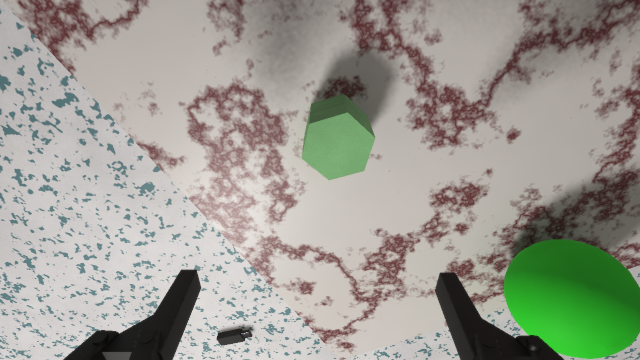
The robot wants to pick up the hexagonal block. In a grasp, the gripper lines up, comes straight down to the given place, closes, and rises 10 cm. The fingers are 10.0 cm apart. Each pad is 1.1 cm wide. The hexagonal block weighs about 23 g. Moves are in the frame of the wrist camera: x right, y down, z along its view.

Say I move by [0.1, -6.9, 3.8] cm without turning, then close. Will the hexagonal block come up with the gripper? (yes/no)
yes

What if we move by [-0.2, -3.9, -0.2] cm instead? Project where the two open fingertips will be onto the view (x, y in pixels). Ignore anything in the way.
[191, 187] and [433, 190]

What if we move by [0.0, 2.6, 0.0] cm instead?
[199, 342] and [437, 345]

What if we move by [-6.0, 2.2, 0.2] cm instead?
[59, 328] and [294, 331]

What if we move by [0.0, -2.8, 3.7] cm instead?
[224, 205] and [412, 207]

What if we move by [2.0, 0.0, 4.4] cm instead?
[265, 255] and [445, 257]
